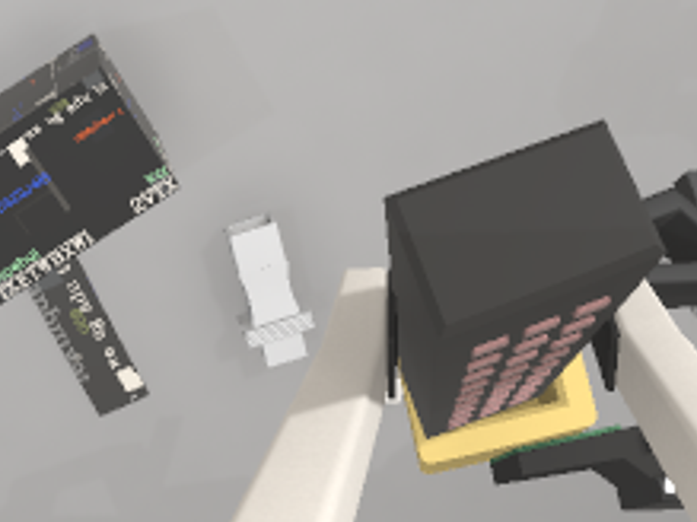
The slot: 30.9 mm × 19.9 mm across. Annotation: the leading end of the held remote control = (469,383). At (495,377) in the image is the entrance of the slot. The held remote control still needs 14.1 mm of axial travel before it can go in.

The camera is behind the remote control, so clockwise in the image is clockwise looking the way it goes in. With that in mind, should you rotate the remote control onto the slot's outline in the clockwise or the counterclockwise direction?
Rotate it in the clockwise direction.
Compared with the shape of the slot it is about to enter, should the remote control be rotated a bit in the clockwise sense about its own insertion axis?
Yes
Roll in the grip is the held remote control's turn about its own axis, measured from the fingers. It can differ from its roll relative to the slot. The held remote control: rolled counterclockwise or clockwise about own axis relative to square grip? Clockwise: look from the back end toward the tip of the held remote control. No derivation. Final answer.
counterclockwise
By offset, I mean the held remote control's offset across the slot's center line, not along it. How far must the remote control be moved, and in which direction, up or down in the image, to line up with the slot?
3.8 mm up
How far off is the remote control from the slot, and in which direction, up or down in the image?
3.8 mm down
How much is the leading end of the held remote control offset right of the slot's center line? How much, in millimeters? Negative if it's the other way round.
-7.9
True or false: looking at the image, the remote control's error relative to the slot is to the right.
False
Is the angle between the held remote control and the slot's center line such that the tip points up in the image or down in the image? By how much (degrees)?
up, 1 degree
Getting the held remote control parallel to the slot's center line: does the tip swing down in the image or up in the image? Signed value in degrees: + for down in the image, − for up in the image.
1
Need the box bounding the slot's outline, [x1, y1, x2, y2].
[431, 329, 560, 426]
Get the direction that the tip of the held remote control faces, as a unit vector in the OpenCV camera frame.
[0.04, 0.36, 0.93]
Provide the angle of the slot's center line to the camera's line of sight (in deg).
11 degrees
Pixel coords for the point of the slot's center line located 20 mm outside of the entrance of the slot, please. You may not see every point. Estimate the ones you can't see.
(502,363)
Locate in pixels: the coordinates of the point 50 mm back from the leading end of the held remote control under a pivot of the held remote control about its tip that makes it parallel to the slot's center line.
(482,342)
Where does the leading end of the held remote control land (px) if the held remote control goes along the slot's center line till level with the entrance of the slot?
(466,392)
